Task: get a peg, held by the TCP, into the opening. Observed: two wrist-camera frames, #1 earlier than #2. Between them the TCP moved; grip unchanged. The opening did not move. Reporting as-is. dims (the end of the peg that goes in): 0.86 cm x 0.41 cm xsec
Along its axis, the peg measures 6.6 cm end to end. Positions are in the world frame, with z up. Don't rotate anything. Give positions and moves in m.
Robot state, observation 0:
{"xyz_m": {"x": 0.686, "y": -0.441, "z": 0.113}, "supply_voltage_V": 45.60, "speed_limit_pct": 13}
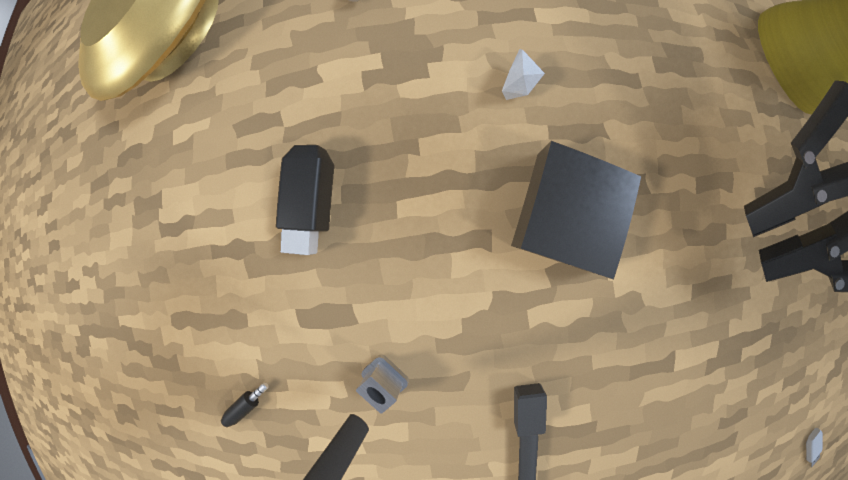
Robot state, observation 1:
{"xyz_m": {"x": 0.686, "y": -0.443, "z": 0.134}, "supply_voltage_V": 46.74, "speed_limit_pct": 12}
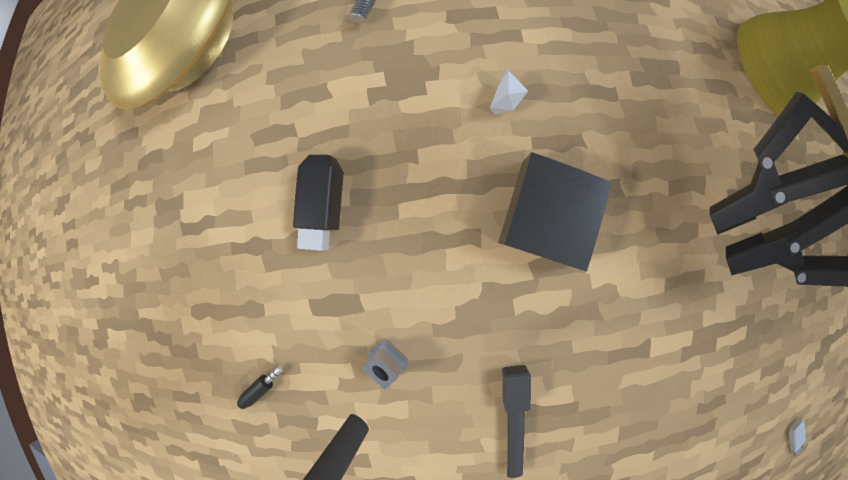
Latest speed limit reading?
12%

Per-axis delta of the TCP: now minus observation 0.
{"x": 0.000, "y": -0.002, "z": 0.021}
